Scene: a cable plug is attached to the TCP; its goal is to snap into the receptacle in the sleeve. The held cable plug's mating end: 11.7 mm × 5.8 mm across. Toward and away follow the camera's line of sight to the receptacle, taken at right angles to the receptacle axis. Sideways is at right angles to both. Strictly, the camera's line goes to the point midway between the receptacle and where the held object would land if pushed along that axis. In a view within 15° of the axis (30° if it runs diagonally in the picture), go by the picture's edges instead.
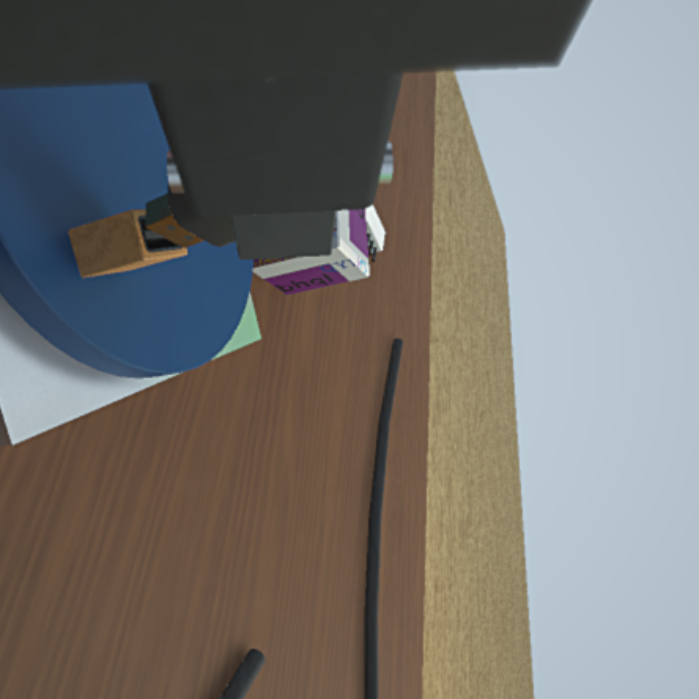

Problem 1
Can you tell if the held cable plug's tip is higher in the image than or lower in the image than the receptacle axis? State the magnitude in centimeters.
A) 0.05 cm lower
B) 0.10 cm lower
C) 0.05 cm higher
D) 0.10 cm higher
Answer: D
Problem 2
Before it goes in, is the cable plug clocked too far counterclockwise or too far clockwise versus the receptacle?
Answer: clockwise
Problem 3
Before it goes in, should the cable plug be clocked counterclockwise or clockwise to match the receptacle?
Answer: counterclockwise
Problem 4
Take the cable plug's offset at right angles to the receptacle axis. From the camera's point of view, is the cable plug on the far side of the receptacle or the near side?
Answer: The near side
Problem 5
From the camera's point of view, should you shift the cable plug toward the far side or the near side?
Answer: The far side
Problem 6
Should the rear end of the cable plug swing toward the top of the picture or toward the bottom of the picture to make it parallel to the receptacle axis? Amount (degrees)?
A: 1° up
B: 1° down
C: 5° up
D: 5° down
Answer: D
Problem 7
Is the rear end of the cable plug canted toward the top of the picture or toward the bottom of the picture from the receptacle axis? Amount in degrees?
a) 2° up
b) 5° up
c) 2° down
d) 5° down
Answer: b
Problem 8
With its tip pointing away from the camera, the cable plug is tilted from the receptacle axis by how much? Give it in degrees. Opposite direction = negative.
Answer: +3
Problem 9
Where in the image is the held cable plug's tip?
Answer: [165, 226]
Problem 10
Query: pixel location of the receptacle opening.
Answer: [161, 233]
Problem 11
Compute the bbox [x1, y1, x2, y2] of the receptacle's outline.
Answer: [139, 217, 181, 249]
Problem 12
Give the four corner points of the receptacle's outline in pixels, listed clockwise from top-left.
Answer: [139, 218], [174, 217], [181, 246], [147, 249]
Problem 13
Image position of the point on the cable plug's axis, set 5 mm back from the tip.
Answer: [183, 218]
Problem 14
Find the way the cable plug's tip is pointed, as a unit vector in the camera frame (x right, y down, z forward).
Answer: [-0.85, 0.21, 0.49]
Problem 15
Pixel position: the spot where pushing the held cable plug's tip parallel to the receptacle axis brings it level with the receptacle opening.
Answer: [151, 230]
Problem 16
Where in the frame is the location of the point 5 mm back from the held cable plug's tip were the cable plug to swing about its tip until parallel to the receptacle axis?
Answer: [184, 220]
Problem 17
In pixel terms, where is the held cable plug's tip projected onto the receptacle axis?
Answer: [175, 228]
